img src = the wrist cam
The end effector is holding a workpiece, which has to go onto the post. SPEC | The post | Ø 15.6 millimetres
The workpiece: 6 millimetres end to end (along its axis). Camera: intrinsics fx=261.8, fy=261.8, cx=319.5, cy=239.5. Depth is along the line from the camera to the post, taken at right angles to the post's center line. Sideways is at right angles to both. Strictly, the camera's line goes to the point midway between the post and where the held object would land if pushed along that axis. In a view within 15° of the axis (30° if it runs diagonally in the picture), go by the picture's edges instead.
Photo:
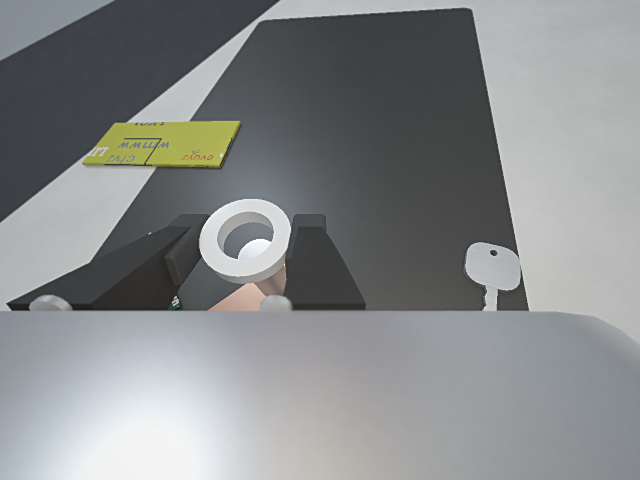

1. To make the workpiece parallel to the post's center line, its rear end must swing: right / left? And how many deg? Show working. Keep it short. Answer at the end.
Lower end at (250, 243)
10 mm back along its center line: (242, 227)
If it were straight, that would be at (239, 227)
The difference has a component of 2.9 px right
At about 3.33 px/mm, that's 2.9 / 3.33 = 0.9 mm
Its rear end leans asin(0.9 / 10) = 5° that way, so its lower end points left
=> left, 5°

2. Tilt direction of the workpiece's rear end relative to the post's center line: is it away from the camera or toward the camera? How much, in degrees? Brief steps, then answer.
If it were straight, the workpiece would be seen about 37° from end-on
It's seen about 33° from end-on
Its rear end leans 37 - 33 = 4° toward the camera, so its lower end points away from the camera
=> toward, 4°

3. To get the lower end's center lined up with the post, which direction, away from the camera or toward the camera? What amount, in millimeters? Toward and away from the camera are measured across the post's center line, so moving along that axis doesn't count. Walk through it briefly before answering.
Lower end at (250, 243), post at (256, 256)
Gap along the axis ≈ 15.0 mm
Pushed straight on, it lands at (263, 263)
Its miss has a component of 9.5 px toward the camera
Scale that way ≈ 2.14 px/mm
Offset = 9.5 / 2.14 = 4.4 mm
=> away, 4.4 mm
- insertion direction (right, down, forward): [0.12, 0.51, 0.85]
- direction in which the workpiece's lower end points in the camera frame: [0.00, 0.51, 0.86]
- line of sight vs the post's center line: 34°
